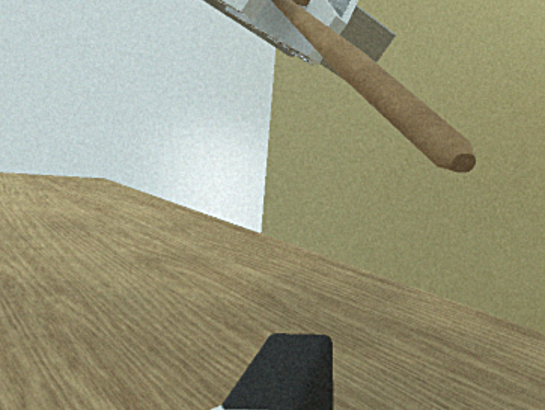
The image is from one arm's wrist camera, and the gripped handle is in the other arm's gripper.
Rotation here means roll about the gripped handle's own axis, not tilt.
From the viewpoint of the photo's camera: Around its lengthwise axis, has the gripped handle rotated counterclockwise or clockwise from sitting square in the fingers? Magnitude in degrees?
Counterclockwise, 22.6°
